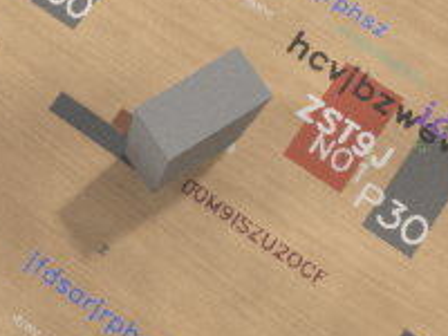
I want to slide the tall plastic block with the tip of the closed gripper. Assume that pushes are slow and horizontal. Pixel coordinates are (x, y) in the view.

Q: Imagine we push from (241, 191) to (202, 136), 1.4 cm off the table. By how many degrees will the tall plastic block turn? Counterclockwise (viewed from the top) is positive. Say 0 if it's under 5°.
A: 25
